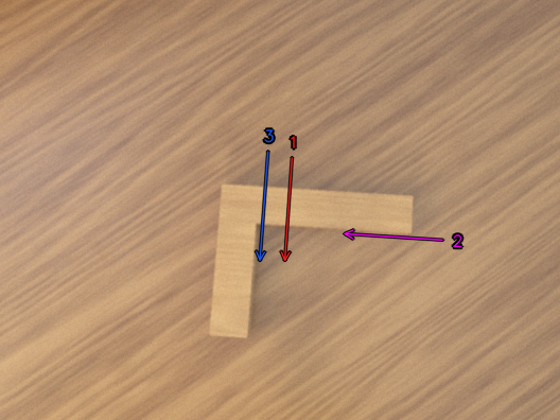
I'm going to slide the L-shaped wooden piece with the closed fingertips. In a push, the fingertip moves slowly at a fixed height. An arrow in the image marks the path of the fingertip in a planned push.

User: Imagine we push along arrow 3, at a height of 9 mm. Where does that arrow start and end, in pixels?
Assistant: From (268, 151) to (259, 260)

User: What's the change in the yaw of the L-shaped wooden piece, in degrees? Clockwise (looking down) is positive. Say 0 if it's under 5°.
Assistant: -32
